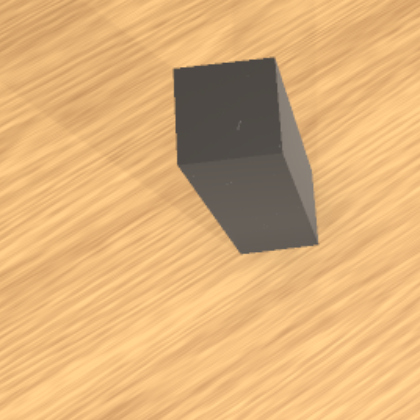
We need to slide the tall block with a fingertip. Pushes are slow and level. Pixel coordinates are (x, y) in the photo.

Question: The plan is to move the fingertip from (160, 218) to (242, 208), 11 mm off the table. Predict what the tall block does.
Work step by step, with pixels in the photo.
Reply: In the photo, it goes mostly right.
The center of mass is at (255, 168). Projected to the push's height, it's at (273, 205).
The push's line passes through the center of mass.
Pushing right, through the center of mass, slides it with almost no turn.
Answer: It slides along with almost no turn.
